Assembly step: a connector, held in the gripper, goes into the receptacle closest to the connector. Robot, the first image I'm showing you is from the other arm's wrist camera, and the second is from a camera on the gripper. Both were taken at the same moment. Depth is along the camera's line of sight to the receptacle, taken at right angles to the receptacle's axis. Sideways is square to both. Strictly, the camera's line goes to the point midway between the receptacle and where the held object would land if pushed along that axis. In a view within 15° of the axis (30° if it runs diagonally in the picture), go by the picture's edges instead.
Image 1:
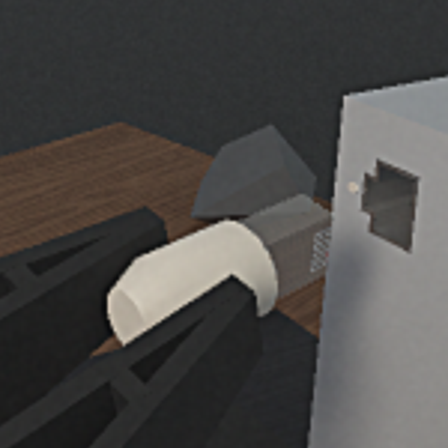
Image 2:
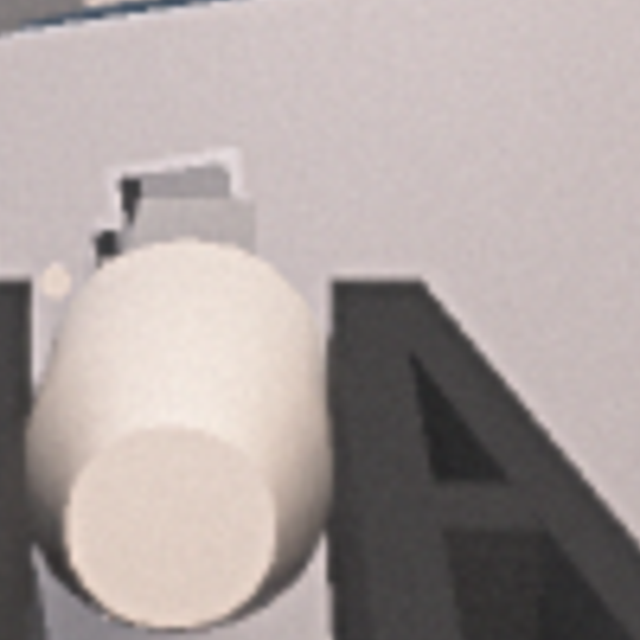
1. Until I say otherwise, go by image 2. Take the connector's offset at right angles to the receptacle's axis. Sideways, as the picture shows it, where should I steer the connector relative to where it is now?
Further left
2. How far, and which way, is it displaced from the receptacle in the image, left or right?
2 mm right
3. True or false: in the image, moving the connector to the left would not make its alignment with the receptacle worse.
True
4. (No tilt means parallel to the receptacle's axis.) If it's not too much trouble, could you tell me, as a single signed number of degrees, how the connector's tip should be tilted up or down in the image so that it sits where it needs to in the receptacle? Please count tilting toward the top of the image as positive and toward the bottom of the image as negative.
-8°
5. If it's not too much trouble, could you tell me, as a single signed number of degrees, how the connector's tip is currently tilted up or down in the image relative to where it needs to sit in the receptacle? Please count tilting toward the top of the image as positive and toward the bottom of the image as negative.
+8°
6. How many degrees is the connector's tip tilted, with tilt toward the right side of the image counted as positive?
-2°
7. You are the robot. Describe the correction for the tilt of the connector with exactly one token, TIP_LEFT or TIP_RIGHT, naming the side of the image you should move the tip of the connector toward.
TIP_RIGHT
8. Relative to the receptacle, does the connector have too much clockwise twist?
Yes.
